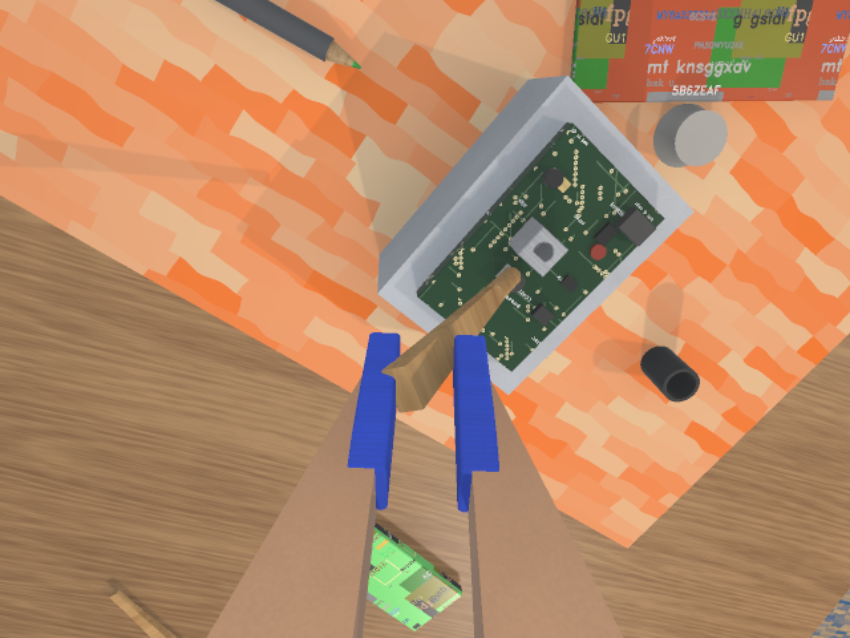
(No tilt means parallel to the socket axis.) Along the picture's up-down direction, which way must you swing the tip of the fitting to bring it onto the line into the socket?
Downward

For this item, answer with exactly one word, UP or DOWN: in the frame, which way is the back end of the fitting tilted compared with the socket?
DOWN

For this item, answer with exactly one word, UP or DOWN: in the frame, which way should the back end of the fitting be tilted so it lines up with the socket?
UP

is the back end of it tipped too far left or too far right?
left

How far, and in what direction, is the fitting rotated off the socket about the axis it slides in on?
26 degrees clockwise

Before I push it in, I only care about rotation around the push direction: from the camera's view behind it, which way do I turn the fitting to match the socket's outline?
Counterclockwise

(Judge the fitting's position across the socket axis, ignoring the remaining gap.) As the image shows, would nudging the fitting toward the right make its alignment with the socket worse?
No

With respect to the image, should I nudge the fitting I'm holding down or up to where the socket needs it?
up

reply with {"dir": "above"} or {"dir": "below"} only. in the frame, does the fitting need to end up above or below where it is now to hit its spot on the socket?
{"dir": "above"}

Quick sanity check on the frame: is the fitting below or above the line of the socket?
Below
